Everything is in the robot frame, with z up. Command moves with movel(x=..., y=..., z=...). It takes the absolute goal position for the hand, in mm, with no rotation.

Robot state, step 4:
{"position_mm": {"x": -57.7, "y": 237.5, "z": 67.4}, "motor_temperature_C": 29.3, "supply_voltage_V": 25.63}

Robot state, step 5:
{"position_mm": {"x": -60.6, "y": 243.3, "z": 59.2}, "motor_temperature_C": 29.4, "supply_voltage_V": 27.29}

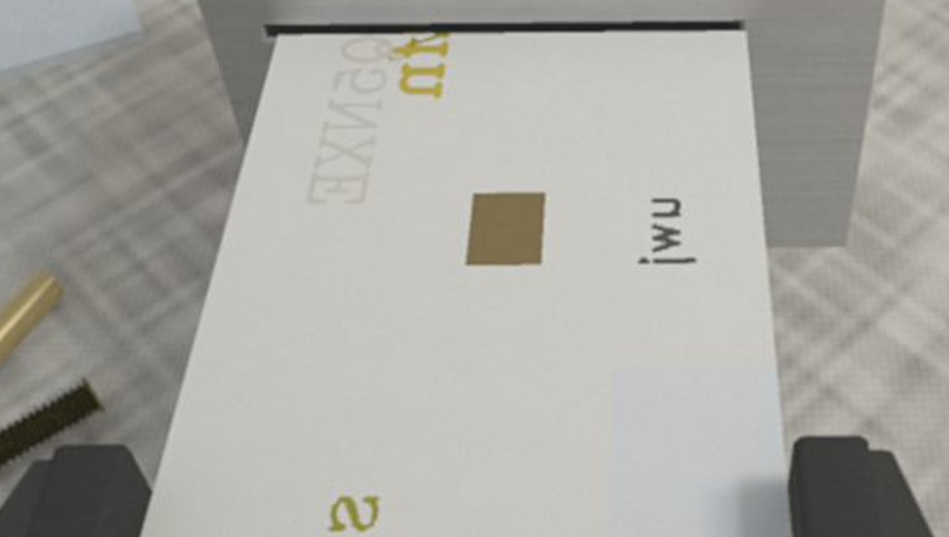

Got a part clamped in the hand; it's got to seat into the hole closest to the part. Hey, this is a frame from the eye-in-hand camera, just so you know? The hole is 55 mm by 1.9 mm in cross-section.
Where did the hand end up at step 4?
{"x": -57.7, "y": 237.5, "z": 67.4}
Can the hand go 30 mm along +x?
movel(x=-30.6, y=243.3, z=59.2)
